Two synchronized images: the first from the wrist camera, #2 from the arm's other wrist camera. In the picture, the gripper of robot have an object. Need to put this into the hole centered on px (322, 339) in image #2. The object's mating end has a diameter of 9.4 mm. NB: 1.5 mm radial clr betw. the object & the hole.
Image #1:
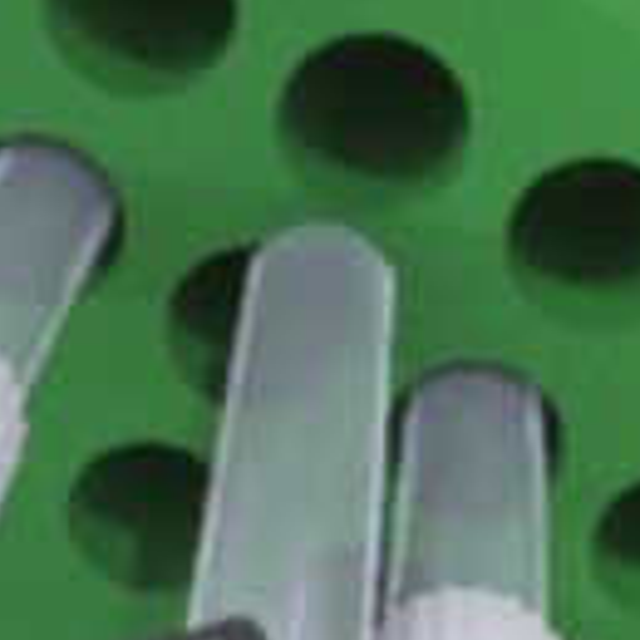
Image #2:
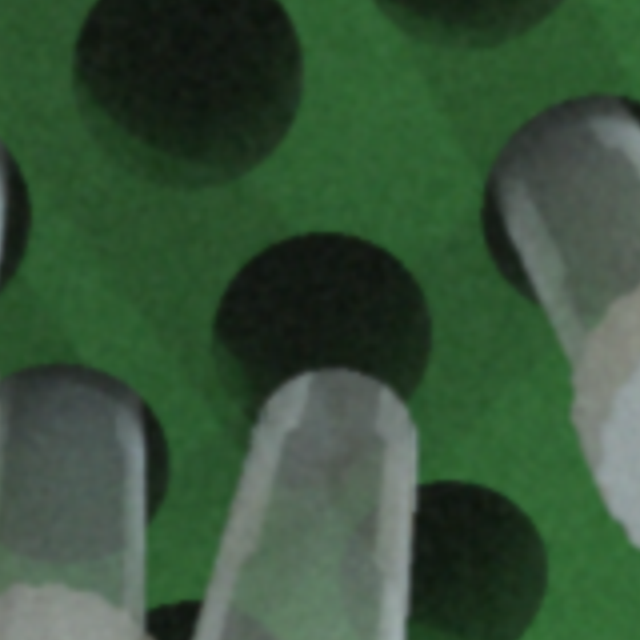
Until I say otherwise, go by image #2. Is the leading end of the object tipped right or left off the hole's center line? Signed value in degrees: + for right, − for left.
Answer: 6
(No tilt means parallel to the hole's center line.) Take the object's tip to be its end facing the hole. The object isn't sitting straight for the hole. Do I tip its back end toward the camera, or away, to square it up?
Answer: Away
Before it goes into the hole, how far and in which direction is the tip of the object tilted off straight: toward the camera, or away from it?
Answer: 5° away from the camera
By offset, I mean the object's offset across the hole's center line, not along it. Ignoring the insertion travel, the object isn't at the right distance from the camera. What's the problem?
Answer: It's too far from the camera.
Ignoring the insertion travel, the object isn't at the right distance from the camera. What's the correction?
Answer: Bring it closer to the camera.
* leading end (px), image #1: (321, 279)
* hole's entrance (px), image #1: (256, 331)
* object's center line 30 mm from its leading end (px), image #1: (287, 564)
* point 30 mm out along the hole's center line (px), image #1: (194, 555)
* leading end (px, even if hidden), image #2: (335, 444)
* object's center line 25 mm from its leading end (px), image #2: (306, 602)
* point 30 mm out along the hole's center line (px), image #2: (366, 555)
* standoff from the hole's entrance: 0.7 mm
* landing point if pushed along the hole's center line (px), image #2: (334, 439)
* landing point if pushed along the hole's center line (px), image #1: (322, 275)
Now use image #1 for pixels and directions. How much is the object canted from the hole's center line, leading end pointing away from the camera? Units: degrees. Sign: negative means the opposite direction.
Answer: -8
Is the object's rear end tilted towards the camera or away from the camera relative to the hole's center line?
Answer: away
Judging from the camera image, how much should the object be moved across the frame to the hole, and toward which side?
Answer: 3.3 mm toward the left
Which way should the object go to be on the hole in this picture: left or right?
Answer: left
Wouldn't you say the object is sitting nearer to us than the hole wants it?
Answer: Yes
